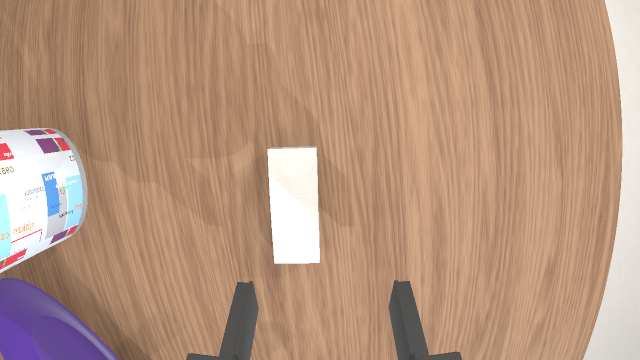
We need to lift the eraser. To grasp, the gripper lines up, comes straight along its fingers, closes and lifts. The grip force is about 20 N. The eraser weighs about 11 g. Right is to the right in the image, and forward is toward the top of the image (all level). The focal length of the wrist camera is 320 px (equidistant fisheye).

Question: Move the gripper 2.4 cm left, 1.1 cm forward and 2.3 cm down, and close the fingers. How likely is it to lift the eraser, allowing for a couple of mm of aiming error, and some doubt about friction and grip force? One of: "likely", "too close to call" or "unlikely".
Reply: too close to call

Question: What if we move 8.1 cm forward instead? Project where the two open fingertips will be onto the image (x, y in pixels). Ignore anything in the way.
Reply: [247, 99] and [400, 97]

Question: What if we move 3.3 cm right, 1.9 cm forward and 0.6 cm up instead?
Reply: [332, 263] and [471, 256]

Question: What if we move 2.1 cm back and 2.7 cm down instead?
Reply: [268, 303] and [378, 303]

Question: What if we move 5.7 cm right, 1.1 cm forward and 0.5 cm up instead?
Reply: [393, 276] and [514, 265]

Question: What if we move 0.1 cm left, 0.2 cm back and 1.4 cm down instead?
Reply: [259, 283] and [383, 283]
